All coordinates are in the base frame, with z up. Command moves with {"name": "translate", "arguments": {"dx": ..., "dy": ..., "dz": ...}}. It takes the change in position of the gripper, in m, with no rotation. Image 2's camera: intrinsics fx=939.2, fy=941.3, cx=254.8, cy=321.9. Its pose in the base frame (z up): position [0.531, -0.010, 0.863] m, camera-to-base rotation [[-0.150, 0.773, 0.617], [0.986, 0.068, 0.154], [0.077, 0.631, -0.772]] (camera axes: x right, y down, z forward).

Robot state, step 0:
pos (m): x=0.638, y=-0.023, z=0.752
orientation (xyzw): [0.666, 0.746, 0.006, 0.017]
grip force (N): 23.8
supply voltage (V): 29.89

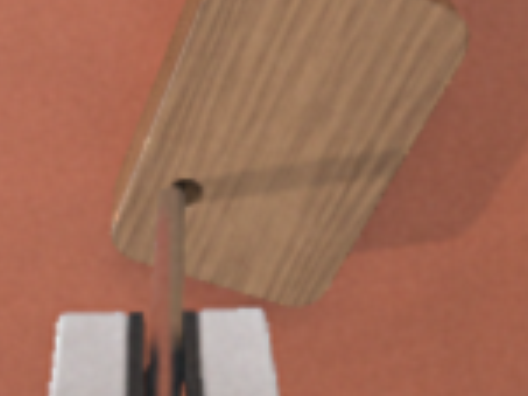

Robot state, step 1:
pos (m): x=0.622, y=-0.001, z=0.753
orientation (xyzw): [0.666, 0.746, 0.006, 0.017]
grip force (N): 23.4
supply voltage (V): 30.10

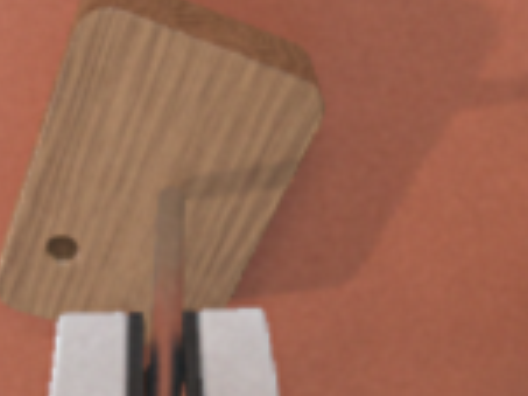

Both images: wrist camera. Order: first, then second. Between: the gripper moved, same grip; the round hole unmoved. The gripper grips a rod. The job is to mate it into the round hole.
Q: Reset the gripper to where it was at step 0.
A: {"name": "translate", "arguments": {"dx": 0.016, "dy": -0.022, "dz": -0.001}}
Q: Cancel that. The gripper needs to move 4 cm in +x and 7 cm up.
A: {"name": "translate", "arguments": {"dx": 0.040, "dy": 0.000, "dz": 0.070}}
